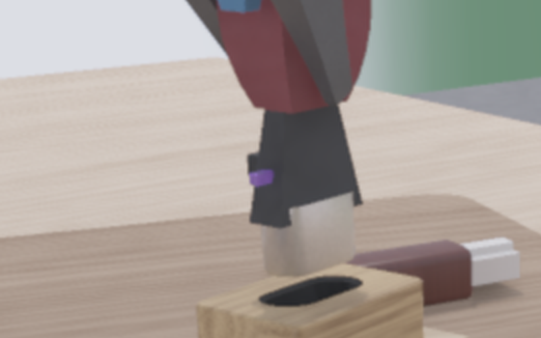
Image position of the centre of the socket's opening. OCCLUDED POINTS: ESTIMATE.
(311, 290)

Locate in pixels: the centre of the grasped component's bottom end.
(310, 264)

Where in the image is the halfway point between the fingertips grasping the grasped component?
(304, 95)

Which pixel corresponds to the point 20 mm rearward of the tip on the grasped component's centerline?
(304, 151)

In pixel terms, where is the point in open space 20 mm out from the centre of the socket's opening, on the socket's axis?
(305, 179)

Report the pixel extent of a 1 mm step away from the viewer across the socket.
1.6

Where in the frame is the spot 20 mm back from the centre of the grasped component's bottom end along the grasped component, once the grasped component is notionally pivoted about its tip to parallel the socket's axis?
(304, 151)

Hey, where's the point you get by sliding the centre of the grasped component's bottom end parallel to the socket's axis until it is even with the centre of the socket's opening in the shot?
(311, 290)

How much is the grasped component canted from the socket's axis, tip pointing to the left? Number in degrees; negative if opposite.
0

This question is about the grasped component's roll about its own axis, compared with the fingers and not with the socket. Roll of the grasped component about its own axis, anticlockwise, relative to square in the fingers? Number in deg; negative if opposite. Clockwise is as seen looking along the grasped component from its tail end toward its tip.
0
